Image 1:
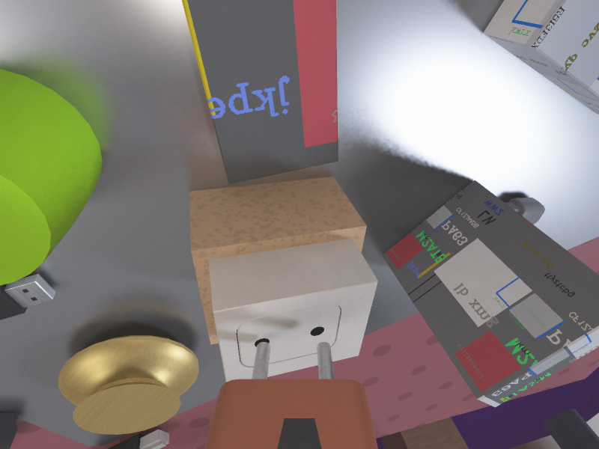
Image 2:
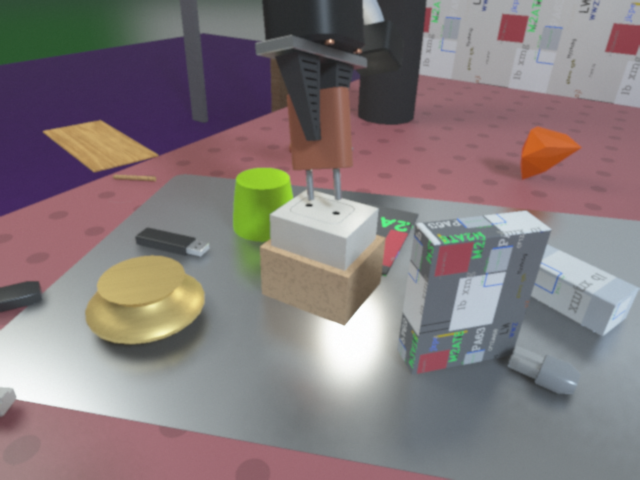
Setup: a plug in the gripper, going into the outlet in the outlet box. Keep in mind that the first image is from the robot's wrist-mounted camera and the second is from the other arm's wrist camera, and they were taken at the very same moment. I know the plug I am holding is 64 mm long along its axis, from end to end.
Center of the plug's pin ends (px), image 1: [293, 346]
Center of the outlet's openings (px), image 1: [290, 337]
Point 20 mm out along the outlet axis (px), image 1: [306, 395]
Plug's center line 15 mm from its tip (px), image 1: [292, 384]
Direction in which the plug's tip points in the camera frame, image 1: [0.00, -0.38, 0.92]
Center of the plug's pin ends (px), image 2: [324, 200]
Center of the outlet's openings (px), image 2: [322, 209]
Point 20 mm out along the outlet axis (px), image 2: [323, 178]
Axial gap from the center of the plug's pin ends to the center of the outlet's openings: 5 mm
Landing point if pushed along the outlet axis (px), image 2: [324, 207]
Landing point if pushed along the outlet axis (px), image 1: [290, 332]

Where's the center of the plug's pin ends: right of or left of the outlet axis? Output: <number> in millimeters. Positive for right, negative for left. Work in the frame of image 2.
1

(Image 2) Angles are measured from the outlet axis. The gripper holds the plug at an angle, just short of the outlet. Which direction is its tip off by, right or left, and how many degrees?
Right, 6 degrees

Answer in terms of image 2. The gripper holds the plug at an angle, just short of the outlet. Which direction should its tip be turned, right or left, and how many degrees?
Left, 6 degrees

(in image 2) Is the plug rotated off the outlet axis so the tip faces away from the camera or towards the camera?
Towards

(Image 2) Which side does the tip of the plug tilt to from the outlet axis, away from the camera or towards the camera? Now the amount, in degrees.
21 degrees towards

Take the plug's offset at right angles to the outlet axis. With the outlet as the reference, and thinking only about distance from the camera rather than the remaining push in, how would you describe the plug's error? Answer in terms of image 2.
Further from the camera than the target
